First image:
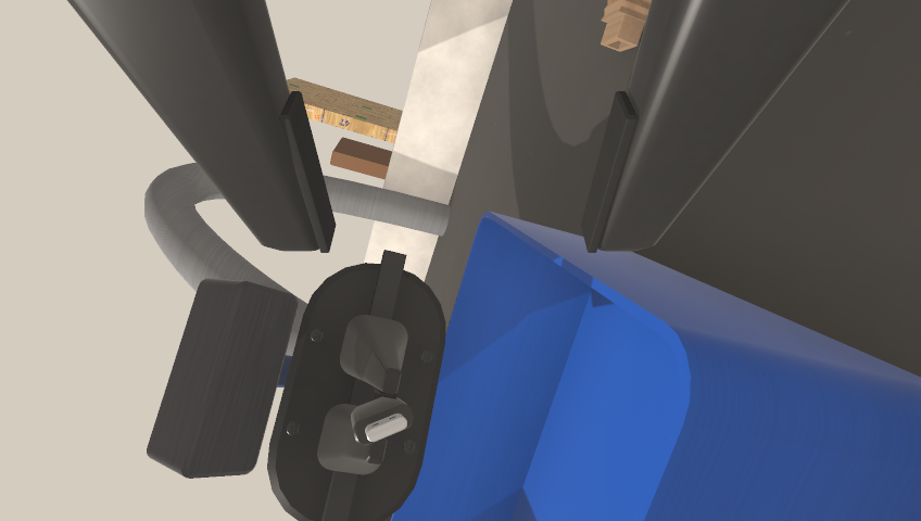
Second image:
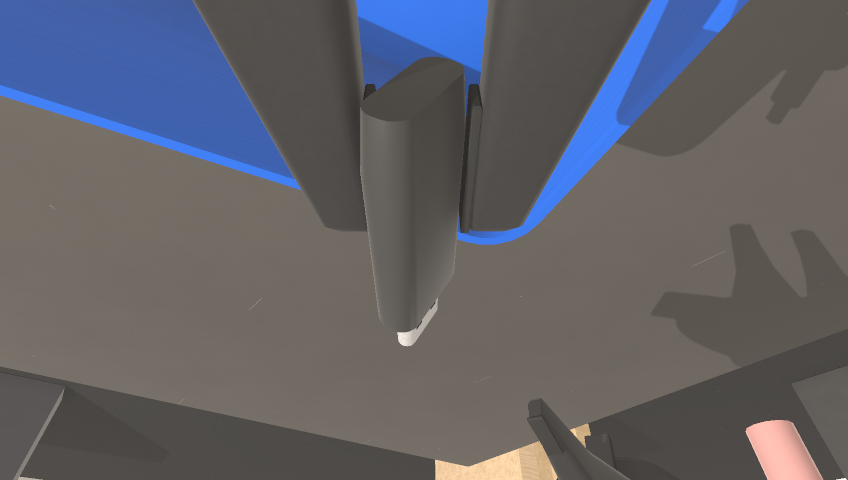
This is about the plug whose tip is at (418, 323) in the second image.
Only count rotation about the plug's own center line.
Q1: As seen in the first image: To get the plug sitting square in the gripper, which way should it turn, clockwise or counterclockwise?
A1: clockwise
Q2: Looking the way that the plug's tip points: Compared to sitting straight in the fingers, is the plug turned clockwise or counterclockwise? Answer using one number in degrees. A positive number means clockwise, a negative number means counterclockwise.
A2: 31
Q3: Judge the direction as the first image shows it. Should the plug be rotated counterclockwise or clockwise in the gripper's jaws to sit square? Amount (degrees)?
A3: 31° clockwise
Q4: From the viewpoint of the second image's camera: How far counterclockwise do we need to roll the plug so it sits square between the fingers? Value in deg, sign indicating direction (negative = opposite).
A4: 31
